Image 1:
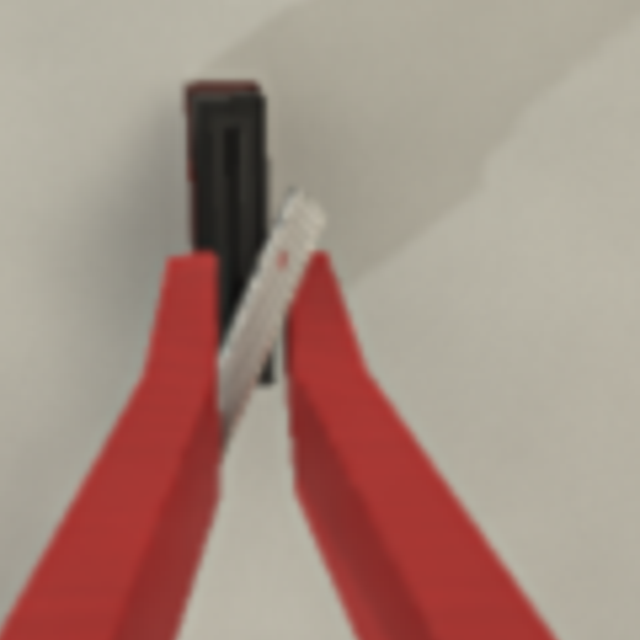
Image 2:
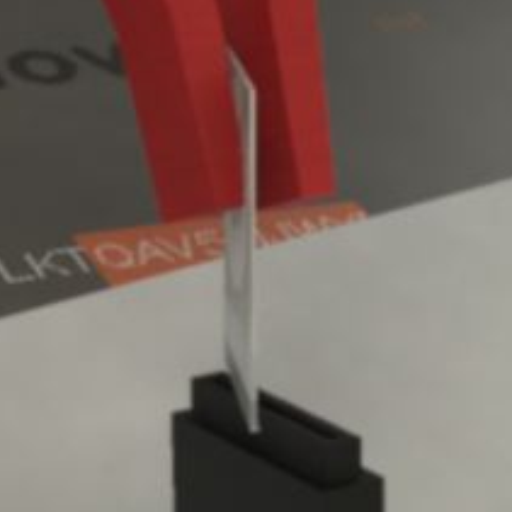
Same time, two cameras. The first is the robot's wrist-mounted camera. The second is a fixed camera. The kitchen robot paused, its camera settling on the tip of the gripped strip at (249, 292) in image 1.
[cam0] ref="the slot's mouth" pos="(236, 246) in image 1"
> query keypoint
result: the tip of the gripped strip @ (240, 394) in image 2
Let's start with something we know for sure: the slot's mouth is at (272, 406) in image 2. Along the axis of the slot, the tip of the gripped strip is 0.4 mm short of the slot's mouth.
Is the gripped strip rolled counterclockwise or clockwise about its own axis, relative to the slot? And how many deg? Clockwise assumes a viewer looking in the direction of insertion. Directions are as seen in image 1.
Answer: 24.8° clockwise
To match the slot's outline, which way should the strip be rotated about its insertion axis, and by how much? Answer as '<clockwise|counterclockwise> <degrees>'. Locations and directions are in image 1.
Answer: counterclockwise 24.8
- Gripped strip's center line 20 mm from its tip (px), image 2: (239, 243)
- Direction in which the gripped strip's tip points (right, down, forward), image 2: [0.01, 0.96, 0.28]
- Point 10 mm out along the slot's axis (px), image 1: (240, 256)
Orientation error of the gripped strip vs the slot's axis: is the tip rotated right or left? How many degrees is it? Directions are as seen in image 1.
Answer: 0.4° right
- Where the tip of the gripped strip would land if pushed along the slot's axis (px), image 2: (240, 396)
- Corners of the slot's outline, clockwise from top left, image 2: (208, 378), (218, 376), (341, 436), (330, 438)
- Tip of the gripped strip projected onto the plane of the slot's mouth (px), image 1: (249, 292)
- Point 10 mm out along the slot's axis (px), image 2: (271, 330)
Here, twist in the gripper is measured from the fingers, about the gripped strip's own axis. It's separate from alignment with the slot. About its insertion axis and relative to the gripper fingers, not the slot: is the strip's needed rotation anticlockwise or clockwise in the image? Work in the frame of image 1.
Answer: anticlockwise
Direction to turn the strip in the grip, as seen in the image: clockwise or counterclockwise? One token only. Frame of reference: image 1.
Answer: counterclockwise
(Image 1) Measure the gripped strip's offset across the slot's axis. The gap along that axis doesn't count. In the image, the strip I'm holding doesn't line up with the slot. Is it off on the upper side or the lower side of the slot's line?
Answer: lower
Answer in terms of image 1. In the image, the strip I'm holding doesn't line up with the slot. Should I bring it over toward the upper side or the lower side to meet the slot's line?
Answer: upper
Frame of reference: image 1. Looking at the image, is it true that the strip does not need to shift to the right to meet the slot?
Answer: Yes
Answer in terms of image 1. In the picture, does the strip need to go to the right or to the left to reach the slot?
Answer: It needs to go to the left.
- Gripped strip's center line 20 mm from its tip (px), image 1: (257, 314)
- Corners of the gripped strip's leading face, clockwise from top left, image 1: (289, 187), (296, 189), (209, 397), (202, 394)
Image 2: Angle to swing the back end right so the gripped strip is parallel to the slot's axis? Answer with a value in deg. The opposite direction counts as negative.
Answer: -0.8
